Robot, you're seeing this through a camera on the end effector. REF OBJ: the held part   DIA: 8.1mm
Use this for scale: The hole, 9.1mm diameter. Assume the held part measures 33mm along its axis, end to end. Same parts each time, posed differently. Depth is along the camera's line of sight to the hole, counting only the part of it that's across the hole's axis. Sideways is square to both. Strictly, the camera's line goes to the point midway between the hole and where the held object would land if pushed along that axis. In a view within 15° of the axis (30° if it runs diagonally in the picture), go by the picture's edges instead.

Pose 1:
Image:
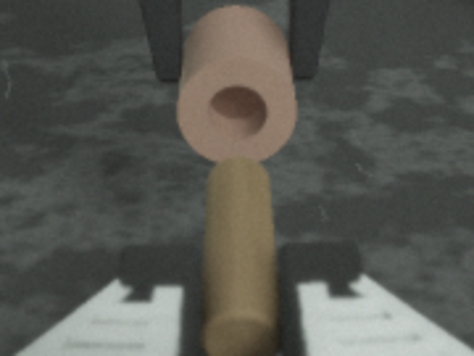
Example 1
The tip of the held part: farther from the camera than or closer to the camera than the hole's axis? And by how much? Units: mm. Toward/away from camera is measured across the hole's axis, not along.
0.0 mm

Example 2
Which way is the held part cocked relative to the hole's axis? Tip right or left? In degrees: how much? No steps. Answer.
0°

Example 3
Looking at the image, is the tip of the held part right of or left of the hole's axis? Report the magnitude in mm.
0.0 mm

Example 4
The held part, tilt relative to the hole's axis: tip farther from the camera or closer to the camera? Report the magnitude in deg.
0°

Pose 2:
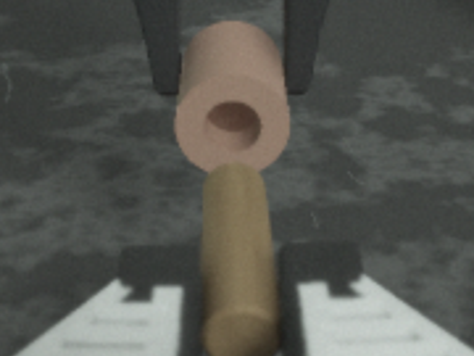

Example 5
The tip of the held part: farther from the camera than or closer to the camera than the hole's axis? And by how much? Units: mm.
closer, 3.7 mm

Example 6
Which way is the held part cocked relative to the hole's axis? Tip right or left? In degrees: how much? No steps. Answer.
left, 1°

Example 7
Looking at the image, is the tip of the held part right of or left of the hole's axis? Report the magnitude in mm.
right, 0.1 mm

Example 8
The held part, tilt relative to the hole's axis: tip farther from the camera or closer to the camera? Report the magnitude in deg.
farther, 3°

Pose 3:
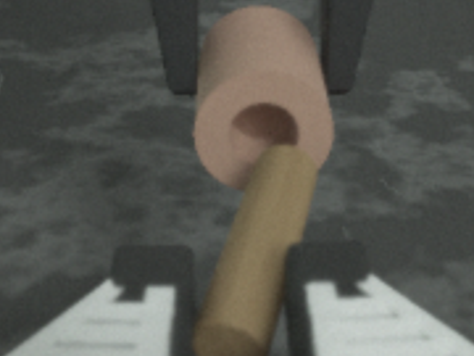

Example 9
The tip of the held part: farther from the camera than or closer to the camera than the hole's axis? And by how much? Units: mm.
farther, 4.2 mm

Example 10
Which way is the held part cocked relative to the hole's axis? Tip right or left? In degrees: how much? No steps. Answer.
right, 14°

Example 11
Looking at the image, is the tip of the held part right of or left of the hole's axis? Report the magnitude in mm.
right, 2.5 mm

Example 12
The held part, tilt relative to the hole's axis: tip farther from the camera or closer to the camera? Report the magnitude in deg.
closer, 3°

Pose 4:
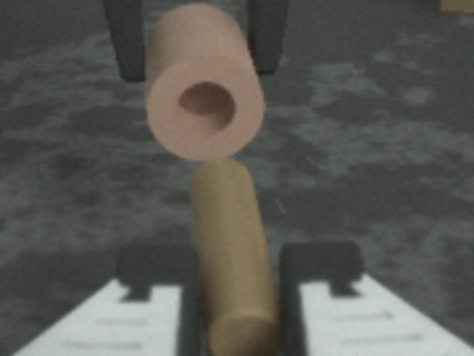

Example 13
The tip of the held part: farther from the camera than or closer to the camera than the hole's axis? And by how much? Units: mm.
0.0 mm

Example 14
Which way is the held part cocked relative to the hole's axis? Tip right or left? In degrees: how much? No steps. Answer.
right, 1°

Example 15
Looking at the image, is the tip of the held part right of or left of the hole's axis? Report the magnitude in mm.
right, 0.1 mm

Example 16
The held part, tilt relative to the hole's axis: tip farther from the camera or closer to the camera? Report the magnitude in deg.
0°

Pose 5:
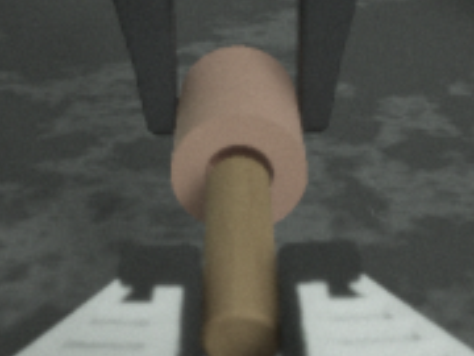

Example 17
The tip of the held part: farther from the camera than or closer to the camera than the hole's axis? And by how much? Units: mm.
closer, 0.1 mm

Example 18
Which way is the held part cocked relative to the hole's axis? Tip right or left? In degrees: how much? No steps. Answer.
0°

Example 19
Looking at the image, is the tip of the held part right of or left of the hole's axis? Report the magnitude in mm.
left, 0.1 mm

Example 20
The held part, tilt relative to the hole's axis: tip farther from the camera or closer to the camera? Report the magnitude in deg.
0°

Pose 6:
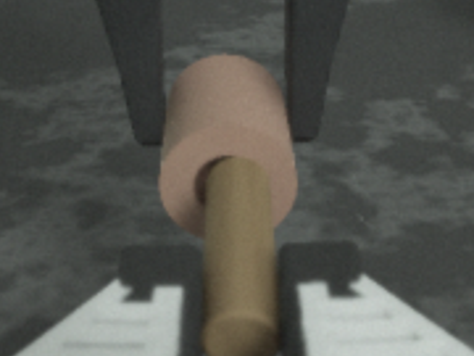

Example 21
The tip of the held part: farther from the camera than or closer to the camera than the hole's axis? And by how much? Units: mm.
closer, 0.6 mm

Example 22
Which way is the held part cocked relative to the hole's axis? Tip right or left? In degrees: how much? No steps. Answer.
right, 1°

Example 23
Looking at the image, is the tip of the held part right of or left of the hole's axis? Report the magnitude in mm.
right, 1.3 mm

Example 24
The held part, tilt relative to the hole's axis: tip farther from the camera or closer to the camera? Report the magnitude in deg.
0°

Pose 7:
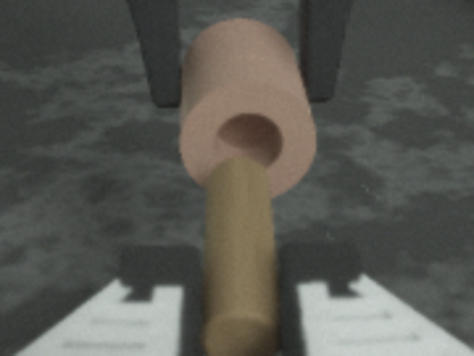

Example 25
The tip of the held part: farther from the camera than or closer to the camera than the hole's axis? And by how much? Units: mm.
farther, 3.7 mm

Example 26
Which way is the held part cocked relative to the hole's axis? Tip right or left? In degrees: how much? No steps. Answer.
right, 2°

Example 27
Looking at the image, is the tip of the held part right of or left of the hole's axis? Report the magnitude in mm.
left, 1.9 mm

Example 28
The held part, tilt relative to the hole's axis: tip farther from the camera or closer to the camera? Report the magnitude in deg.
0°

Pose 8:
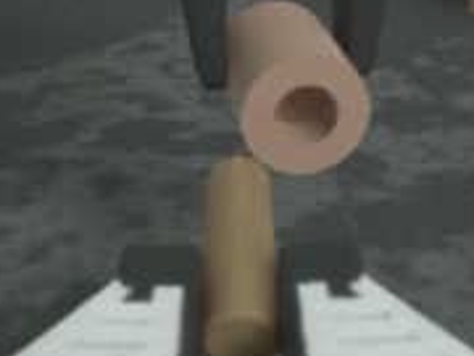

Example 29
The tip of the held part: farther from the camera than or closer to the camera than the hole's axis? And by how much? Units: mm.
farther, 1.7 mm

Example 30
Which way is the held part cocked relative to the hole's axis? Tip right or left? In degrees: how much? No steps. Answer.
right, 8°

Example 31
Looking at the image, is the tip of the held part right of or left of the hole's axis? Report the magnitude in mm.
left, 11.7 mm
